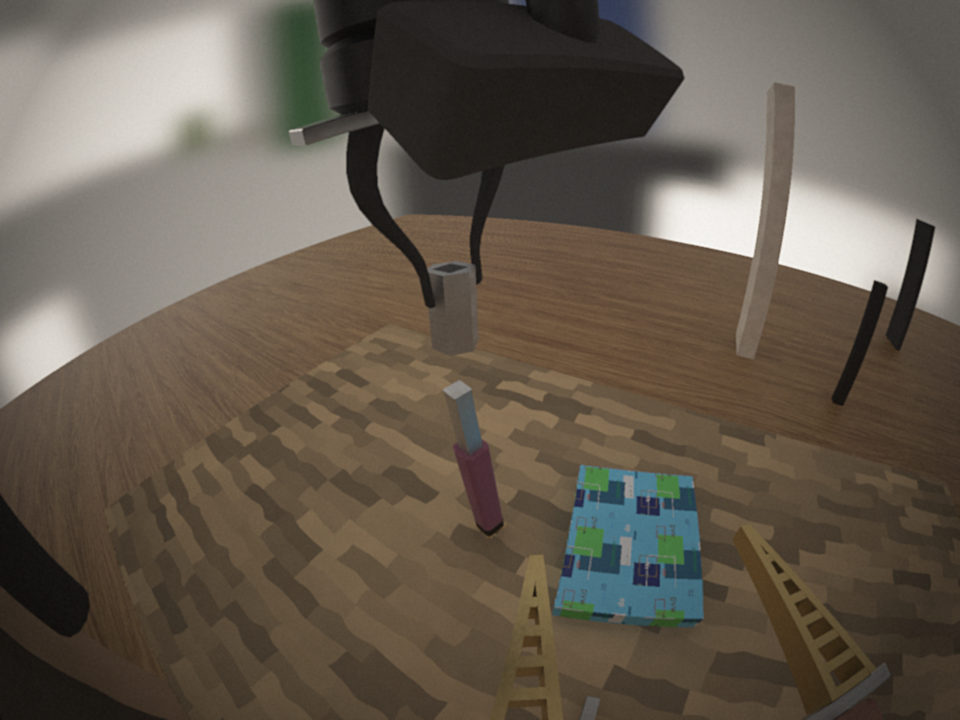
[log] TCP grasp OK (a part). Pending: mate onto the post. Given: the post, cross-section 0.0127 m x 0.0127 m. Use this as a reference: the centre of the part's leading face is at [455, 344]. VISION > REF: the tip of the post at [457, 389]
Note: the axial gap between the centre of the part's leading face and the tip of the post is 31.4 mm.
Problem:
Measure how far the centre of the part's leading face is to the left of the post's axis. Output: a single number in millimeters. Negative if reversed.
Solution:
-4.8

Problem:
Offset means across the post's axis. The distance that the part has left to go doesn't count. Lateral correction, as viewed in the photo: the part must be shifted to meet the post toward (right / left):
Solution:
Left

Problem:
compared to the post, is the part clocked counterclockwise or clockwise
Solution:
counterclockwise

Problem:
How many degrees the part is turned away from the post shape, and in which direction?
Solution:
11° counterclockwise

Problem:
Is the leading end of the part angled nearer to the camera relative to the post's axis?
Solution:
Yes

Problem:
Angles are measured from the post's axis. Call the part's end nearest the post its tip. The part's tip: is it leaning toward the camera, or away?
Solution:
toward

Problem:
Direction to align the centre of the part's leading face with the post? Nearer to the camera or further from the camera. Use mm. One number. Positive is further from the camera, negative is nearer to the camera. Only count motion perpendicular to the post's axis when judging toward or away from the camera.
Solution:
1.1

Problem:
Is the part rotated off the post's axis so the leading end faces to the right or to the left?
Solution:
Left

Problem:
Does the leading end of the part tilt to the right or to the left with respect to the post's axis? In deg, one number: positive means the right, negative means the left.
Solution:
-7
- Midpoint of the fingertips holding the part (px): [455, 294]
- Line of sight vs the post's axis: 51 degrees
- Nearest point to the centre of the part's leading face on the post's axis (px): [447, 345]
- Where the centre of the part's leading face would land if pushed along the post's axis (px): [465, 388]
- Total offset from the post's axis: 4.9 mm
